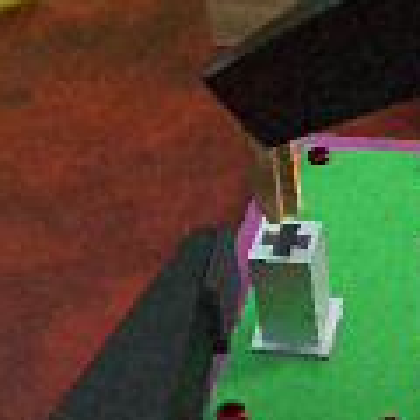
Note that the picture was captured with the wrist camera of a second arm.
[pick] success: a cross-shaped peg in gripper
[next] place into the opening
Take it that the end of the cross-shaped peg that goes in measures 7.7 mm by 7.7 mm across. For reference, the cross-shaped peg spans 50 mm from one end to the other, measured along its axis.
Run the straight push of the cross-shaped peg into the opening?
Yes. It's lined up and straight, so slide it straight in.
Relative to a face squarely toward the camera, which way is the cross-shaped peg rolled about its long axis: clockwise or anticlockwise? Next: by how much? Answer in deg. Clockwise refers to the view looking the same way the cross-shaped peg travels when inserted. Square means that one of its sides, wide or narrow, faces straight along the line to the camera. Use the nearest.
Hard to tell from this view: probably between 30° clockwise and 0°. A closer look or another angle would help.
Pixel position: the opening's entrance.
[285, 239]
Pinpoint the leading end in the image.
[279, 209]
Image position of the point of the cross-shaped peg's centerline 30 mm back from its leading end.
[260, 58]
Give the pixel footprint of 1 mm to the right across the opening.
5.6
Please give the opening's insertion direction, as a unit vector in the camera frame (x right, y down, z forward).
[-0.01, 0.77, 0.64]
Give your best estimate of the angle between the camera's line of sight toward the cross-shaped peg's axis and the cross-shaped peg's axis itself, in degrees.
51°
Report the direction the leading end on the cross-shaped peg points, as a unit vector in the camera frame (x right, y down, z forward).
[-0.01, 0.77, 0.64]
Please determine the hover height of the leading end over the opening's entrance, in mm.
7.1 mm
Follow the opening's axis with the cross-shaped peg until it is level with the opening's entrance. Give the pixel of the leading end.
[283, 240]
